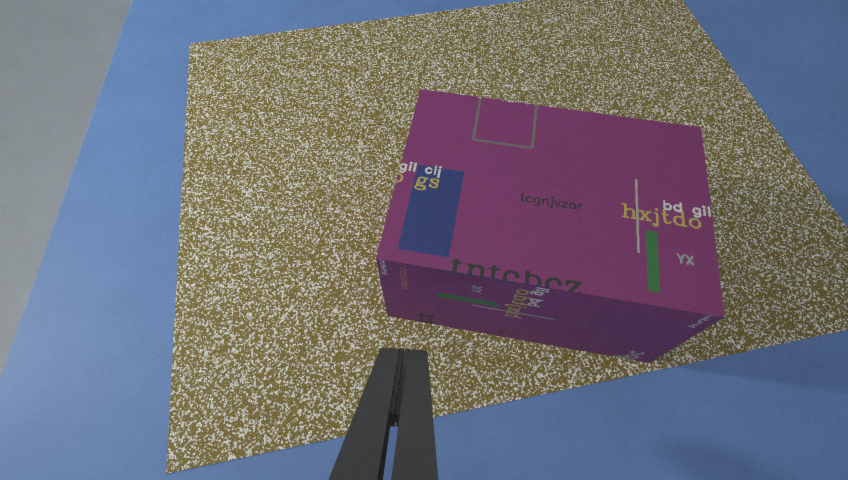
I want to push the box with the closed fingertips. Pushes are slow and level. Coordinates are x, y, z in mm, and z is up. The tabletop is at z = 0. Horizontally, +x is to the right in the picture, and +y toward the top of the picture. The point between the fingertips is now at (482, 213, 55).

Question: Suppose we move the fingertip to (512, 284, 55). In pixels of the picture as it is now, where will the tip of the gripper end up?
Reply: (474, 195)

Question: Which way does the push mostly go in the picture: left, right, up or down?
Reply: up

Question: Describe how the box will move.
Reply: It slides, and turns clockwise by about 20° (seen from above).
